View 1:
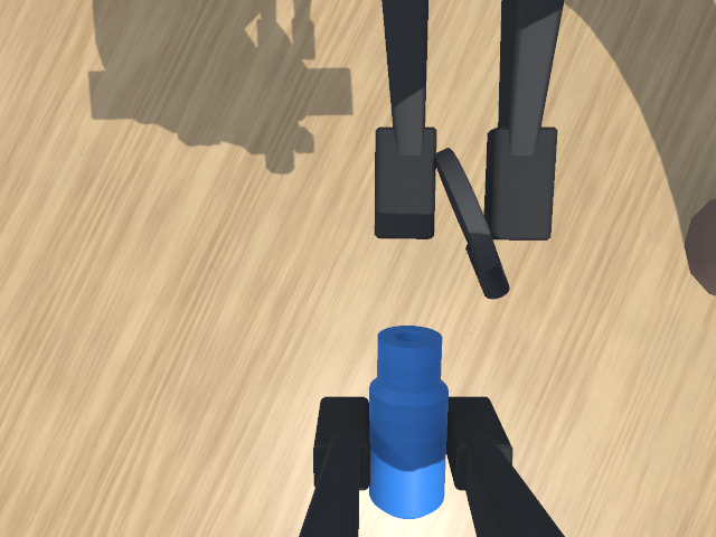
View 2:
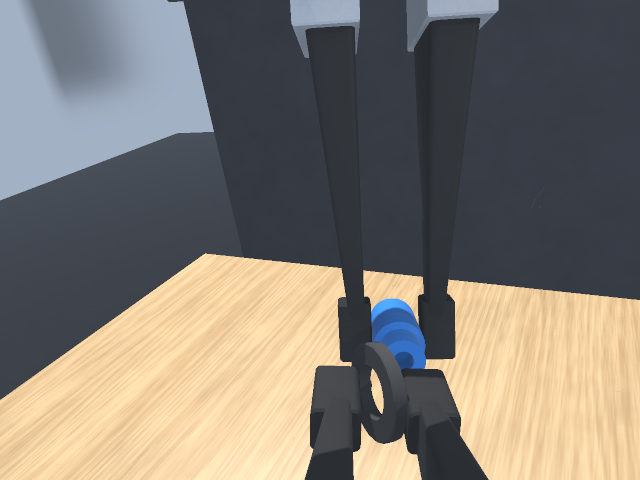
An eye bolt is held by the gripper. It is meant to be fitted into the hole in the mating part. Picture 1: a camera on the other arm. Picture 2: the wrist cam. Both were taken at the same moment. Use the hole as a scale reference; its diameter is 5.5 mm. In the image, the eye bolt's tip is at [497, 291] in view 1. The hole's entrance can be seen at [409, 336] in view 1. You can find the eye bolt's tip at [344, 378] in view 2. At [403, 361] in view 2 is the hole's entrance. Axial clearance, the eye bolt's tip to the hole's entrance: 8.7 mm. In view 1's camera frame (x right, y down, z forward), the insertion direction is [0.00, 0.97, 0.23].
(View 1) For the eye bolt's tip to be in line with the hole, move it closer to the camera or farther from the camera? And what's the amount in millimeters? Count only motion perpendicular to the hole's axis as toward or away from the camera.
closer, 2.9 mm
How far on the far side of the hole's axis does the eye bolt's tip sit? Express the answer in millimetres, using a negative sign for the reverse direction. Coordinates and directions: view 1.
2.9
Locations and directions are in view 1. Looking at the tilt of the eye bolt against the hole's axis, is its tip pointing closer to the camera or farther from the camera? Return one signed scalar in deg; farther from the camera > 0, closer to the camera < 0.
20
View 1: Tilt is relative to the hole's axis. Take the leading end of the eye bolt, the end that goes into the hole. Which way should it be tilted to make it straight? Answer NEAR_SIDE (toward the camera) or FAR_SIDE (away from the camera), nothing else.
NEAR_SIDE
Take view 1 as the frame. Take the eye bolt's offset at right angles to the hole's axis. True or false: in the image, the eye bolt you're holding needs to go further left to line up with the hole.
True
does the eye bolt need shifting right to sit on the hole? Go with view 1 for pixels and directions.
no
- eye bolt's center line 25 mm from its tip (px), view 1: [451, 173]
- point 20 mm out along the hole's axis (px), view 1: [411, 230]
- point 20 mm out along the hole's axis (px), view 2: [413, 398]
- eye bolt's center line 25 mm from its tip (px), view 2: [392, 397]
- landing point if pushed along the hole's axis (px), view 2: [344, 364]
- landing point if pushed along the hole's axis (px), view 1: [494, 335]
